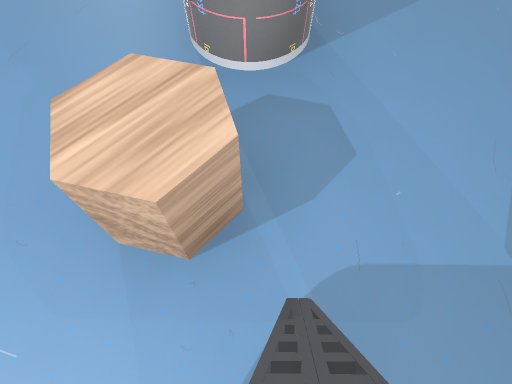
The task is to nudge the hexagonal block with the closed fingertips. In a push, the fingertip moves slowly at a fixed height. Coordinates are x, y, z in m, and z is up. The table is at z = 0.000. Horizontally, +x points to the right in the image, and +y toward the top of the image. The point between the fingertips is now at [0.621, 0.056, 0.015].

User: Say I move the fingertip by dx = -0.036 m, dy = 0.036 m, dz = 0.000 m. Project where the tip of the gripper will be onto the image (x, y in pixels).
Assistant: [187, 195]

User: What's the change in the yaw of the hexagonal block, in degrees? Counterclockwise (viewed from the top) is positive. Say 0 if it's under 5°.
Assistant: 0

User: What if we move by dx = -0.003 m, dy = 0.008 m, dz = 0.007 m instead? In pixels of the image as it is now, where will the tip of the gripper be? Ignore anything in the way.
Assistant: [289, 271]

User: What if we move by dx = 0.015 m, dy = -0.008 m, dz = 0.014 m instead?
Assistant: [372, 328]

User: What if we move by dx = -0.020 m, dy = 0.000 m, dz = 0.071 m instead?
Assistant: [179, 168]

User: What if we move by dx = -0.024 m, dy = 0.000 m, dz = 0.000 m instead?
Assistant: [216, 304]
